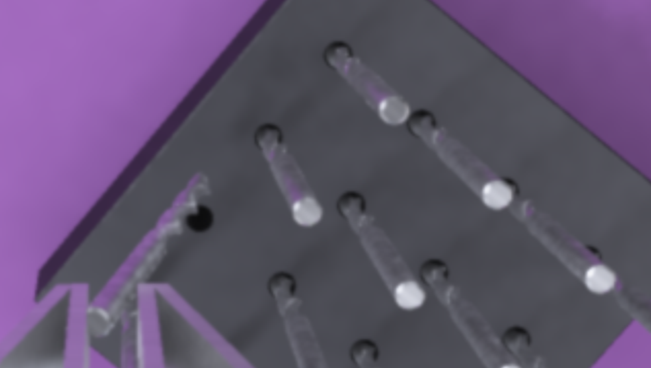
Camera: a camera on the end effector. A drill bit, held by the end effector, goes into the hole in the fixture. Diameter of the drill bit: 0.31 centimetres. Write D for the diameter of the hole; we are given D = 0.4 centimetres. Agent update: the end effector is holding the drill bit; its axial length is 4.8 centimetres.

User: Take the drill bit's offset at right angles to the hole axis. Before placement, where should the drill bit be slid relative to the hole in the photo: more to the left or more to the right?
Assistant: It should be slid more to the left.
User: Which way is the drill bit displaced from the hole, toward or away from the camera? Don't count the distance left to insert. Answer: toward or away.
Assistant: toward
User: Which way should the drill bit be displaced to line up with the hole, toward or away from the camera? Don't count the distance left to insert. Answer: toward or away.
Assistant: away
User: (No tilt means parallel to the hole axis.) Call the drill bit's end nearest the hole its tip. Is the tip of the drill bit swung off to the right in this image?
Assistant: Yes.
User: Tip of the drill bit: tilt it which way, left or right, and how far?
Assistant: 17° to the left
